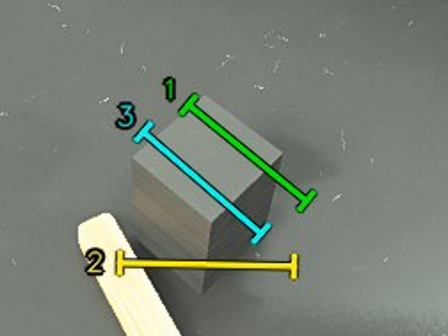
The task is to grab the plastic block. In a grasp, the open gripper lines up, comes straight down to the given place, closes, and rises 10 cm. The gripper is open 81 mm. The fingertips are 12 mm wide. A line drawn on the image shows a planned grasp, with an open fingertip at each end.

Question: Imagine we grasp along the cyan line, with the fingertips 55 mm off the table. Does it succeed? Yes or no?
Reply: Yes
